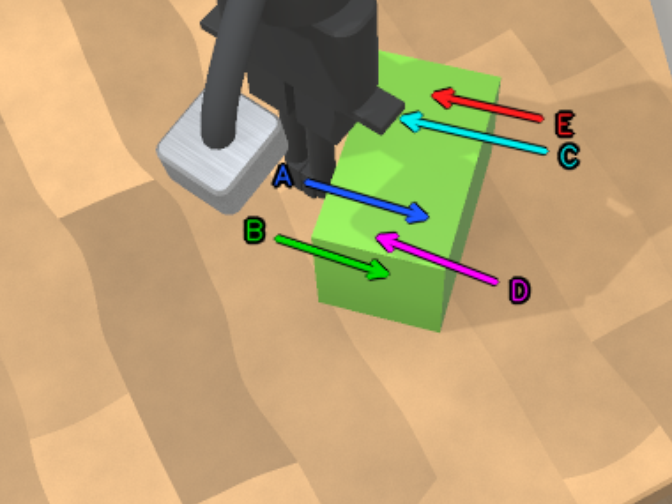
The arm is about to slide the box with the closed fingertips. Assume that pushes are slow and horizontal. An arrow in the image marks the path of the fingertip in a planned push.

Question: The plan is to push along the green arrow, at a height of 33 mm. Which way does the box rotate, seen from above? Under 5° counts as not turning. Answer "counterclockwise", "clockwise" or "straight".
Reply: counterclockwise
